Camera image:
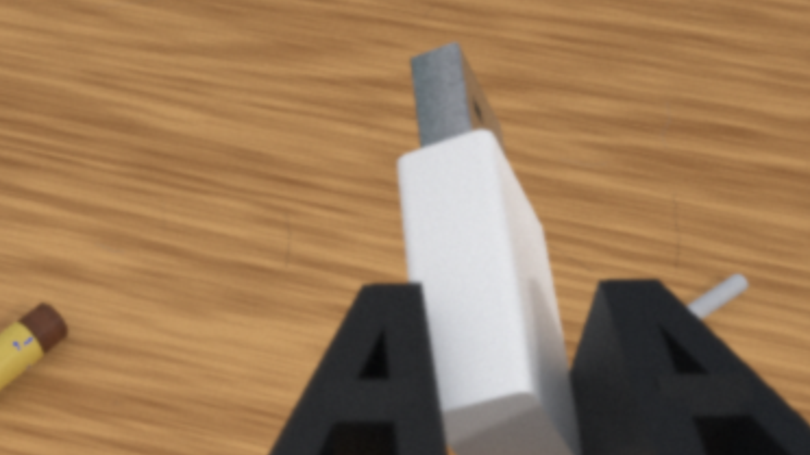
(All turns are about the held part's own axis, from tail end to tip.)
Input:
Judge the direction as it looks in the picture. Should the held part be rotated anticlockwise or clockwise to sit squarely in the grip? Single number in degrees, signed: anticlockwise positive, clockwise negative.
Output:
-26
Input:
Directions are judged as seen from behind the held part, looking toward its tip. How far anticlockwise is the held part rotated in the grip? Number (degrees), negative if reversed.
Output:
26
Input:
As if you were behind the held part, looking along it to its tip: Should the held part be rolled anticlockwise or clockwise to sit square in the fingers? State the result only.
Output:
Clockwise
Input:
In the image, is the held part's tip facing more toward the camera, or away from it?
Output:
Away
